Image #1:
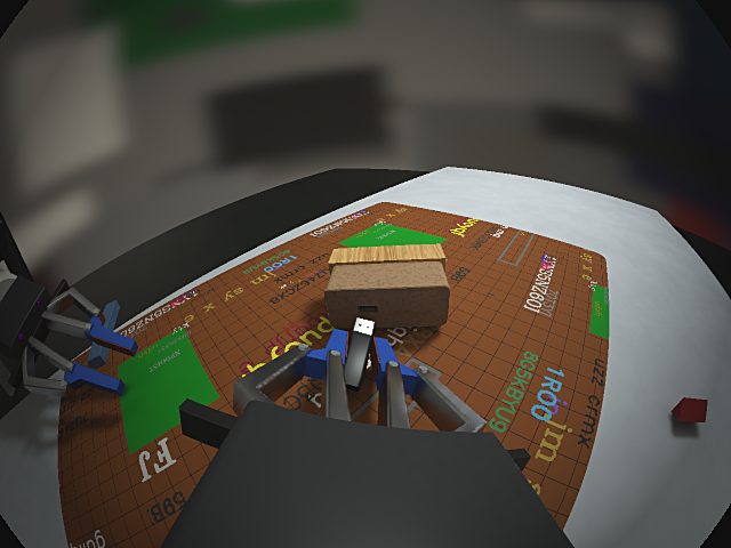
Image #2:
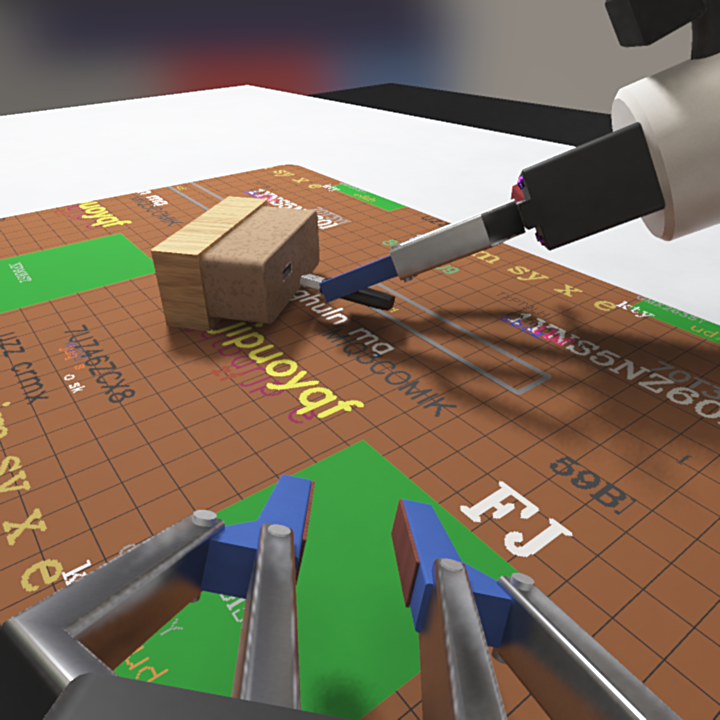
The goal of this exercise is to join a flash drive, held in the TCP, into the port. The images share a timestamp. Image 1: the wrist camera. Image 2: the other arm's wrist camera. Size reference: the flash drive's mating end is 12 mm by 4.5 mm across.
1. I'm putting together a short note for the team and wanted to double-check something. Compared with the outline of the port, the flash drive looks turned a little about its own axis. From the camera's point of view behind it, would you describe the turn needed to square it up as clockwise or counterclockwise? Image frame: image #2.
Counterclockwise

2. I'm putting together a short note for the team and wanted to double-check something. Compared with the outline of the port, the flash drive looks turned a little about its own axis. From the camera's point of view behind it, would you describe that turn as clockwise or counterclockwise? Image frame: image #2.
Clockwise

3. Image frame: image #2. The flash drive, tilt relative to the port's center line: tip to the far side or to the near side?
Far side

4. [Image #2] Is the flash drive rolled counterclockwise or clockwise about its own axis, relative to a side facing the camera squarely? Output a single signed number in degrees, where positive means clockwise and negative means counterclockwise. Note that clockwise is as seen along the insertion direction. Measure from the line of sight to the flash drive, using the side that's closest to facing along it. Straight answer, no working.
-12
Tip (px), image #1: [364, 321]
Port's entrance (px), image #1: [368, 308]
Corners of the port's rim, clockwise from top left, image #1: [358, 306], [377, 305], [377, 311], [359, 312]
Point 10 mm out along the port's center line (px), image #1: [367, 318]
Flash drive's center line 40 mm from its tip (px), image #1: [352, 372]
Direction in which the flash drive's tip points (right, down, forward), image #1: [0.19, -0.62, 0.76]
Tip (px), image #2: [304, 279]
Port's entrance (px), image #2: [286, 271]
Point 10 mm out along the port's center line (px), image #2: [304, 273]
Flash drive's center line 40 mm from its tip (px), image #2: [374, 298]
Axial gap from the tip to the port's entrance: 10.4 mm
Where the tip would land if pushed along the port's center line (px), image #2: [286, 277]
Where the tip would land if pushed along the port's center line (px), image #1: [366, 312]

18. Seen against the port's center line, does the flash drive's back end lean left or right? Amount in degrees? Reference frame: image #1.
Left, 5°

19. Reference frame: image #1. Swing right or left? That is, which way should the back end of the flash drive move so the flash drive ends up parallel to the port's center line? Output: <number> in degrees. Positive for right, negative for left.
5
